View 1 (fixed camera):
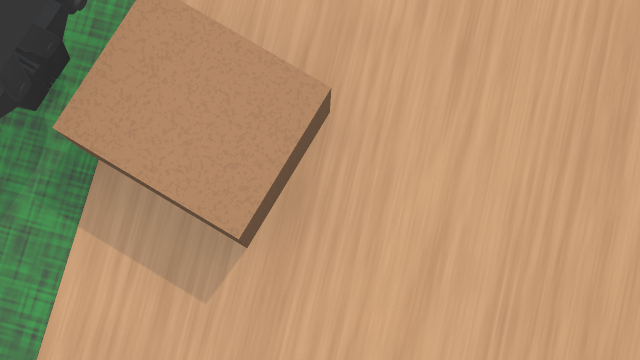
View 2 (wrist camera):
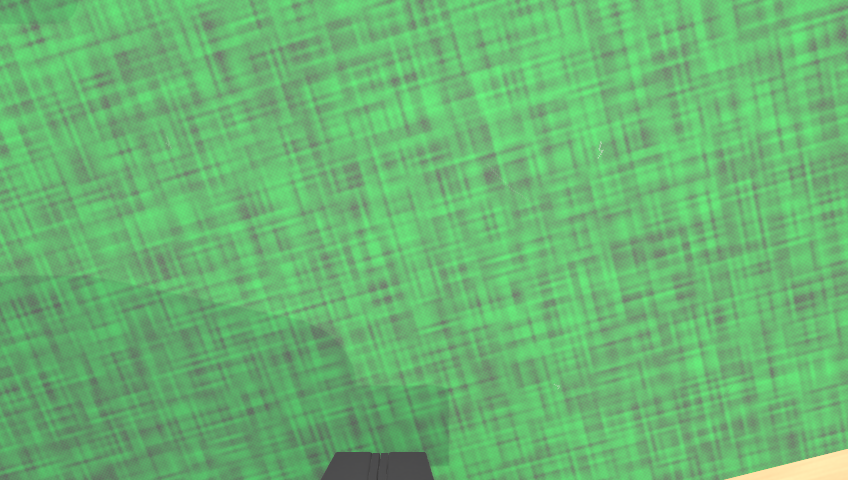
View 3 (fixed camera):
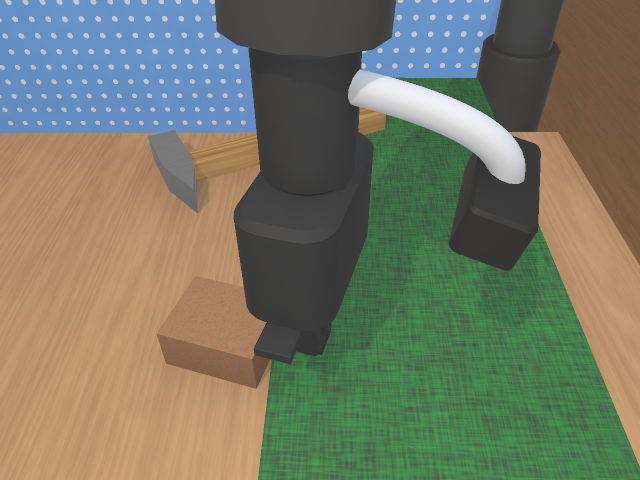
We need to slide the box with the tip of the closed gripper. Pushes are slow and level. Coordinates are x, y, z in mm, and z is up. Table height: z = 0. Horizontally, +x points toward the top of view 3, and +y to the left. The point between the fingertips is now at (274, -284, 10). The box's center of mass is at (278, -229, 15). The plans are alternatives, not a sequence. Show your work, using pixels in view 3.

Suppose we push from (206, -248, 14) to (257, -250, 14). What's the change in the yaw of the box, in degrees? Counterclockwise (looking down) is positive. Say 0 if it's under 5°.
Center of mass: (224, 329)
Path: (242, 438) to (254, 358)
Looking along the push, its line passes 21 mm right of the center of mass.
Pushing on the right turns it counterclockwise.
Answer: 27

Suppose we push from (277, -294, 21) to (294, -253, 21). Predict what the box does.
Center of mass: (224, 329)
Path: (328, 323) to (264, 303)
Looking along the push, its line passes 25 mm right of the center of mass.
Pushing on the right turns it counterclockwise.
Answer: It slides, and turns counterclockwise by about 15° (seen from above).

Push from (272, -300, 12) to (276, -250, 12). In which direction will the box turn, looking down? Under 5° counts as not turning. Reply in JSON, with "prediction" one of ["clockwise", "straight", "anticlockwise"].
Center of mass: (224, 329)
Path: (338, 339) to (258, 334)
Looking along the push, its line passes 1 mm right of the center of mass.
That leaves almost no lever to turn it.
Answer: {"prediction": "straight"}

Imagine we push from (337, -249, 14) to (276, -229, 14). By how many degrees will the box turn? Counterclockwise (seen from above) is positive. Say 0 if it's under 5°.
Center of mass: (224, 329)
Path: (264, 263) to (223, 332)
The line of the push goes through the center of mass.
That leaves almost no lever to turn it.
Answer: 0

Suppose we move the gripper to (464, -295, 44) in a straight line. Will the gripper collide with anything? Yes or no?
Path of the gripper's tip: (312, 339) to (327, 131)
Height above the table: 10 mm to 44 mm
Nothing is in the way.
Answer: No

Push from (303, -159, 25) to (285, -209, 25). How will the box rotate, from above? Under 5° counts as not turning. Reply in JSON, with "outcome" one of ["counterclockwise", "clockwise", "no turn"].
Center of mass: (224, 329)
Path: (119, 289) to (191, 309)
The line of the push goes through the center of mass.
That leaves almost no lever to turn it.
Answer: {"outcome": "no turn"}
